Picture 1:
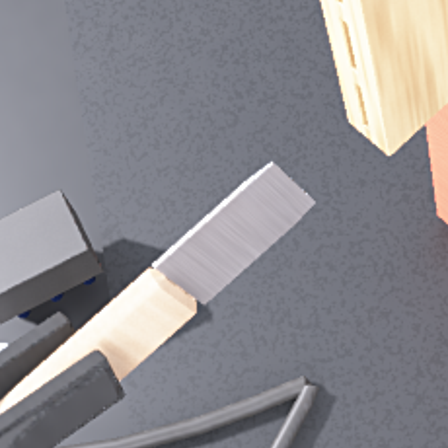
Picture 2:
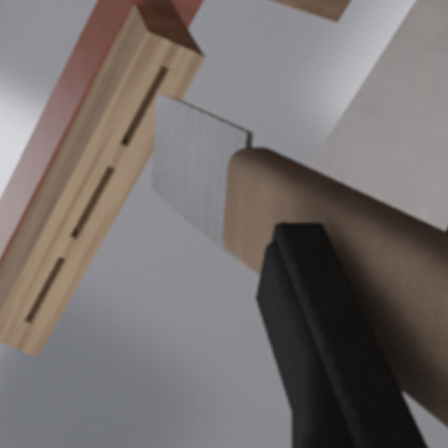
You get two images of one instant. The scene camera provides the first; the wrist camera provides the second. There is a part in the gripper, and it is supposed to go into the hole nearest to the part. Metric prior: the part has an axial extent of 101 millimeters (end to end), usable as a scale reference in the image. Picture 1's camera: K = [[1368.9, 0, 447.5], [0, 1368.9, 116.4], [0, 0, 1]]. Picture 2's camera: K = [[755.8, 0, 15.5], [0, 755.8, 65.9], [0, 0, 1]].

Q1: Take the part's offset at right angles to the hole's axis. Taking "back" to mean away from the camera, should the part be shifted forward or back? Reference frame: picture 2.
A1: back
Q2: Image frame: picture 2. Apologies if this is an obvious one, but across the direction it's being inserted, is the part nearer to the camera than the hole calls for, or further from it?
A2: nearer
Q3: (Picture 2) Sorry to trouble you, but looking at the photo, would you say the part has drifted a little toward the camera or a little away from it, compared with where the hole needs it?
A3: toward
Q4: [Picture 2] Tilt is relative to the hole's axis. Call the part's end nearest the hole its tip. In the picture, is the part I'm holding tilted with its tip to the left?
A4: Yes
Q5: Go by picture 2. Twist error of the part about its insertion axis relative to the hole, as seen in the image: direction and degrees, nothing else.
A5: counterclockwise 21°
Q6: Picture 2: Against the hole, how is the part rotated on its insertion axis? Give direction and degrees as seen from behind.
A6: Anticlockwise 21°
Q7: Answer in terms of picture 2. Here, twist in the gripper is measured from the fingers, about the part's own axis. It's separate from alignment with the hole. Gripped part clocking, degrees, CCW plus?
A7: -2°
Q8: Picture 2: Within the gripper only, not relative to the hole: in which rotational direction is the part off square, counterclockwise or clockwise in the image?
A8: Clockwise
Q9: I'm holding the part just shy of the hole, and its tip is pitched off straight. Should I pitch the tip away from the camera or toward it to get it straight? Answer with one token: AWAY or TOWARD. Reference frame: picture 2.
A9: TOWARD
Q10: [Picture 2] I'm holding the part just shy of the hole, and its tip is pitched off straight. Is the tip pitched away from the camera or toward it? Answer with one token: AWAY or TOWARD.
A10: AWAY
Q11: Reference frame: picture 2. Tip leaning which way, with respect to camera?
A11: Away from the camera.
